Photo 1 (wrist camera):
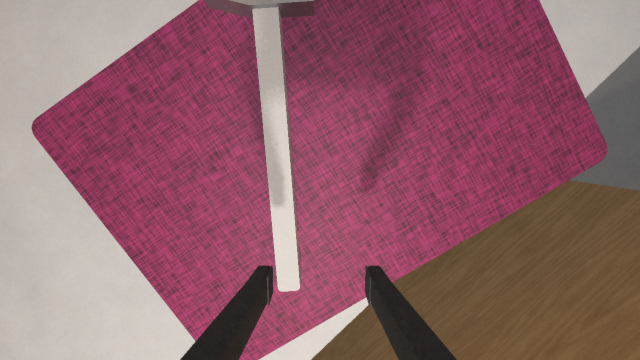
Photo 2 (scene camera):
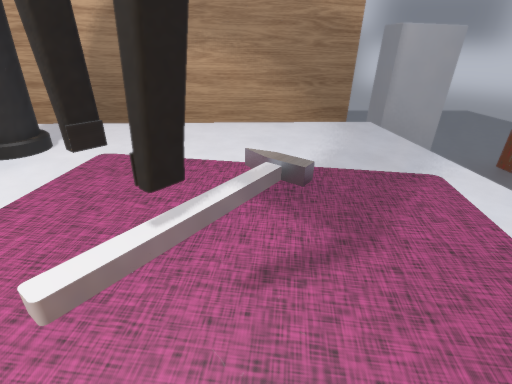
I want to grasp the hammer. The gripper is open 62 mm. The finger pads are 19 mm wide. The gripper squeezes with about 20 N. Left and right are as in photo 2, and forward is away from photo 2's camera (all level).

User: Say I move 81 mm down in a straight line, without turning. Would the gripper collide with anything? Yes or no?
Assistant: Yes
